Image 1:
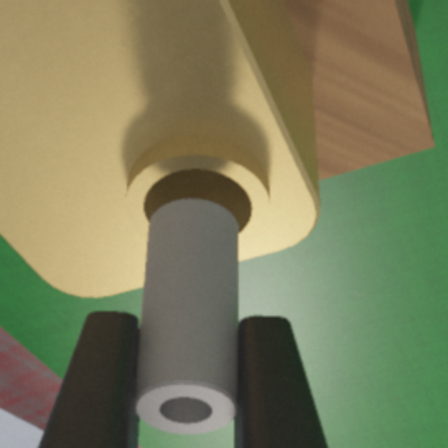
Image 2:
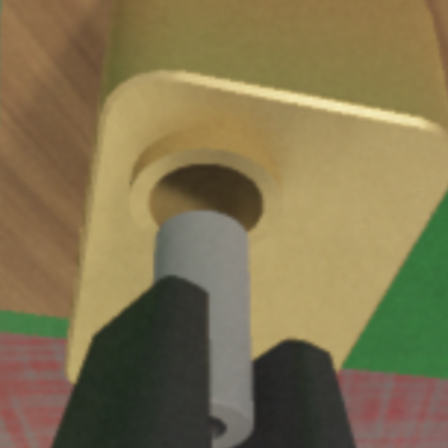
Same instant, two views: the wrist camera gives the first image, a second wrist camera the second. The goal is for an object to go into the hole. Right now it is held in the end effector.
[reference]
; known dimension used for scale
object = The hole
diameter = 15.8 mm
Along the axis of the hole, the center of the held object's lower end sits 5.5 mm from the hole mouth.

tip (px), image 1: [193, 231]
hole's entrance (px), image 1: [197, 209]
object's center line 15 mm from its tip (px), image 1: [189, 318]
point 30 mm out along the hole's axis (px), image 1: [190, 386]
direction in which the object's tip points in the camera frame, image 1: [0.01, -0.85, 0.52]
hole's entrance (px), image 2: [206, 206]
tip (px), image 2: [201, 243]
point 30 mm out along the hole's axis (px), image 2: [204, 391]
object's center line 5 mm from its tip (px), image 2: [201, 272]
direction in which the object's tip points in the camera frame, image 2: [-0.02, -0.84, 0.54]
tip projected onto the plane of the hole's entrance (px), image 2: [202, 213]
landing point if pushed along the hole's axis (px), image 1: [194, 202]

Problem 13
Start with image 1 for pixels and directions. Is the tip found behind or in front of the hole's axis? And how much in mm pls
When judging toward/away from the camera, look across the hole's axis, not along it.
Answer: 1.5 mm in front

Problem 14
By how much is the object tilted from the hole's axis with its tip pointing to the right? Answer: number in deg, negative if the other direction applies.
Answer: 0

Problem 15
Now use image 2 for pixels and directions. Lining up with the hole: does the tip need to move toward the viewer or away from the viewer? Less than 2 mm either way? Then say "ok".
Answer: ok

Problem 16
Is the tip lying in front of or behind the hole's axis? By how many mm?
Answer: 1.5 mm behind
